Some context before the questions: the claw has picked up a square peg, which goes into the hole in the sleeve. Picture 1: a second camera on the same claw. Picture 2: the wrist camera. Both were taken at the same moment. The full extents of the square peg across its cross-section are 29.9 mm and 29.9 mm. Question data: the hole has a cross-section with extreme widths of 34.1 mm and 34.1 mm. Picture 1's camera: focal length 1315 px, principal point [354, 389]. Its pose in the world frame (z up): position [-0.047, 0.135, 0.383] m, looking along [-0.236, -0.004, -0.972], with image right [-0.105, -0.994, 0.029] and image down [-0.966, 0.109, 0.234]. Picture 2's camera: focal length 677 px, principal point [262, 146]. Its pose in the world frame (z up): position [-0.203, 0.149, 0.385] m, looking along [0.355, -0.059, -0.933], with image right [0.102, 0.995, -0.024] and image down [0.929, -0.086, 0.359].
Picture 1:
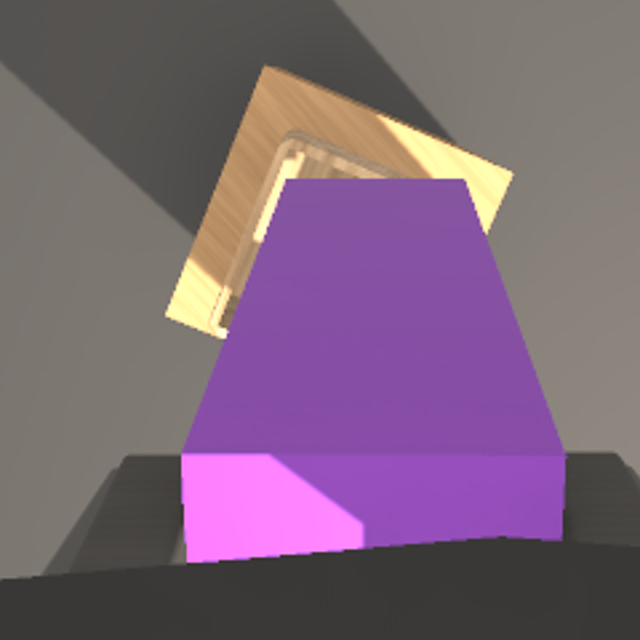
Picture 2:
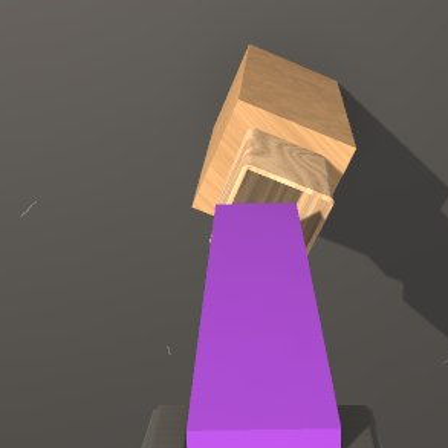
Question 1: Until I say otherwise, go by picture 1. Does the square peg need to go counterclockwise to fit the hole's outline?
No
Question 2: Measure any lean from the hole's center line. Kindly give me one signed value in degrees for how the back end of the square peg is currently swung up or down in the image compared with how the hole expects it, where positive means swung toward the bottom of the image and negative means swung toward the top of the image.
+5°
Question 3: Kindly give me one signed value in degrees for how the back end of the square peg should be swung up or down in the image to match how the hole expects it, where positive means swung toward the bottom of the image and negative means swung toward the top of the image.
-5°
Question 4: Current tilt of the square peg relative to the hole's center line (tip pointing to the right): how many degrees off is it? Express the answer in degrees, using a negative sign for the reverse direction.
3
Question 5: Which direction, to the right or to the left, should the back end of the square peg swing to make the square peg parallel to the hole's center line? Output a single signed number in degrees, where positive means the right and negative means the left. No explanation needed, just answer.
3
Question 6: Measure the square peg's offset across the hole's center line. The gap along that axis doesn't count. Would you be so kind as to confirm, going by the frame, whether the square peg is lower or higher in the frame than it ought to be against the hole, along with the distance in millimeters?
Higher, 3.0 mm
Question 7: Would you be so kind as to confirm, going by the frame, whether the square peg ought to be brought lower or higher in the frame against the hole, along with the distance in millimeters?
Lower, 3.0 mm
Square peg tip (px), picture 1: [375, 265]
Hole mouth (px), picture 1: [341, 275]
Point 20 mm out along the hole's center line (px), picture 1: [344, 293]
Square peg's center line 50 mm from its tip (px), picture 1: [374, 353]
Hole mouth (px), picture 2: [271, 222]
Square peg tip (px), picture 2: [256, 240]
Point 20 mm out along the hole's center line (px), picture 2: [270, 248]
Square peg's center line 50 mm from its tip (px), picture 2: [258, 307]
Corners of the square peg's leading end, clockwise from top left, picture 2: [215, 203], [296, 203], [295, 276], [217, 277]
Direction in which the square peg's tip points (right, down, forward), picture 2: [-0.02, -0.27, 0.96]
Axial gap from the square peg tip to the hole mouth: 9.2 mm
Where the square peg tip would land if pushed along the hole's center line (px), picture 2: [257, 229]
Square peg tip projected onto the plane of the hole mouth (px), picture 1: [372, 258]
